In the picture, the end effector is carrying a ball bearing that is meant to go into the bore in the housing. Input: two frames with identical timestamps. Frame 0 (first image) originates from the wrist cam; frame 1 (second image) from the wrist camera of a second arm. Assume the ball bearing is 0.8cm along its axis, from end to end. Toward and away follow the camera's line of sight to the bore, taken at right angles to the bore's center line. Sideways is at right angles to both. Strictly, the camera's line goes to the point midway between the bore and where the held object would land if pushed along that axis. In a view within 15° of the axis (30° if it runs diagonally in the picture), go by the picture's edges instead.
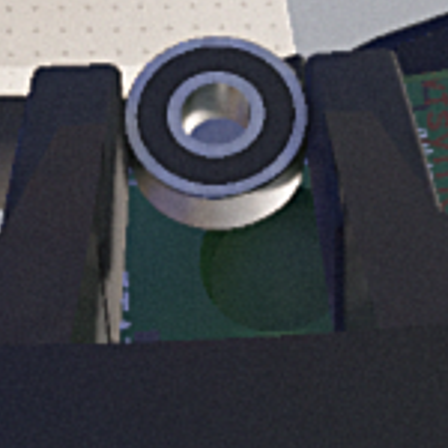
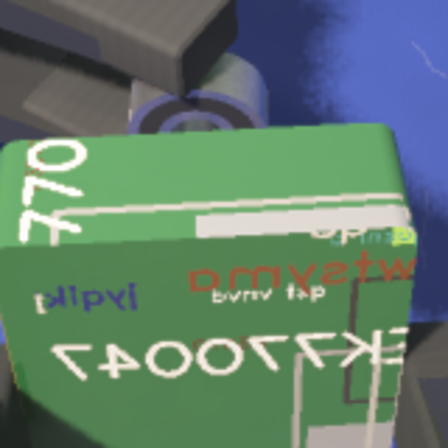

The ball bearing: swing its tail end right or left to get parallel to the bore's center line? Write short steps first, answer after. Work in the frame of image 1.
Leading end at (217, 147)
10 mm back along its center line: (215, 101)
If it were straight, that would be at (199, 109)
The difference has a component of 17.9 px right
At about 10.4 px/mm, that's 17.9 / 10.4 = 1.7 mm
Its tail end leans asin(1.7 / 10) = 10° that way, so its leading end points left
Answer: left
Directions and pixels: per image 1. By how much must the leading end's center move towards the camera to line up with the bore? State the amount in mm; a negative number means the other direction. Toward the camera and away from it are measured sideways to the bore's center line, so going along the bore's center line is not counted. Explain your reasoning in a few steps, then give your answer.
Image 1: leading end at (217, 147), bore at (276, 256)
Image 2: leading end at (197, 135), bore at (178, 304)
Let g be the gap along the axis, d the offset away from image 1's camera, and s the offset to the right in image 1
s ≈ -0.5 mm
In image 1 it looks 12.8 mm out along the axis: 0.32 g + 0.95 d = 12.8
In image 2 it looks 21.9 mm out along the axis: 0.76 g - 0.2 d + 0.62 s = 21.9
Solving: g = 30.1 mm, d = 3.3 mm
Answer: 3.3
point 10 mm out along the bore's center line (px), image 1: (264, 232)
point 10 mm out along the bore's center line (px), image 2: (177, 240)
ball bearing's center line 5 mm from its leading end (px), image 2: (198, 106)
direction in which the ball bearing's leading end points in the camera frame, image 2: [-0.04, 0.77, -0.64]
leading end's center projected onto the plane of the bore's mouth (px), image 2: (205, 312)
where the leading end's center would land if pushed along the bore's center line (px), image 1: (261, 235)
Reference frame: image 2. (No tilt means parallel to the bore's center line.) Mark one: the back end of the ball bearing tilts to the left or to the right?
right
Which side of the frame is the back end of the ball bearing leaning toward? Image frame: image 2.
Right
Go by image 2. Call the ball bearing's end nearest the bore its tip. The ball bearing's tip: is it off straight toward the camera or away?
Away, by 9°.
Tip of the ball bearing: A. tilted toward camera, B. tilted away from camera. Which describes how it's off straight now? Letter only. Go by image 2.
B
